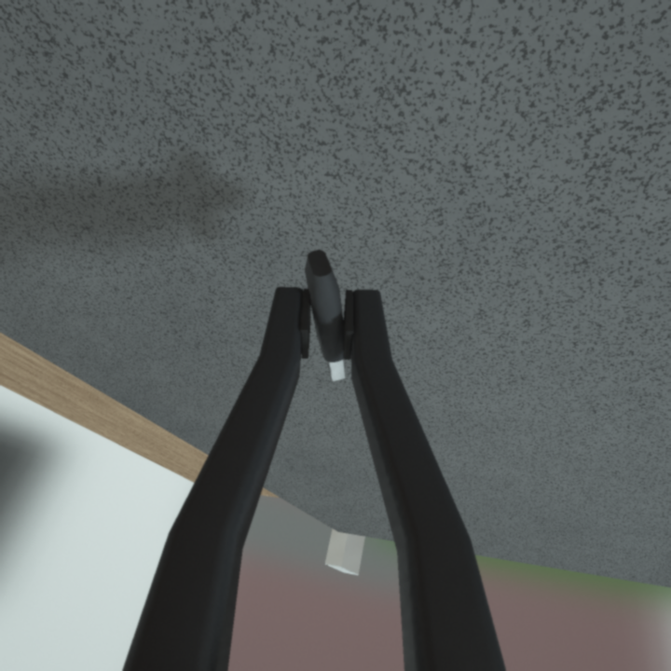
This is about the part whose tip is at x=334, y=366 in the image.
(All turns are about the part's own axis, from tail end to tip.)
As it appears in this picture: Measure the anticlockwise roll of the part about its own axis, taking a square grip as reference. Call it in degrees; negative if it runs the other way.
15
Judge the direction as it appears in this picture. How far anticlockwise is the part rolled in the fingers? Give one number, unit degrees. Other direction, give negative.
15
